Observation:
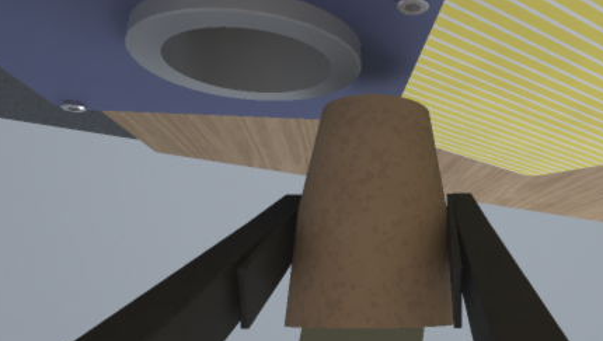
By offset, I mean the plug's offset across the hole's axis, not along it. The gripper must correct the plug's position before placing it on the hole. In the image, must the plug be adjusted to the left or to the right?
To the left
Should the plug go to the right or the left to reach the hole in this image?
The left
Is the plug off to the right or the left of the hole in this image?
The right
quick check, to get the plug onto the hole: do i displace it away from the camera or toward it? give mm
toward the camera, 12.8 mm
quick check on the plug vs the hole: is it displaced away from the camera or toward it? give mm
away from the camera, 12.8 mm
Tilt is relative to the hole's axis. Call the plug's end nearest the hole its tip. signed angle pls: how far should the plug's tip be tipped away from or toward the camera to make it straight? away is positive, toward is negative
-2°
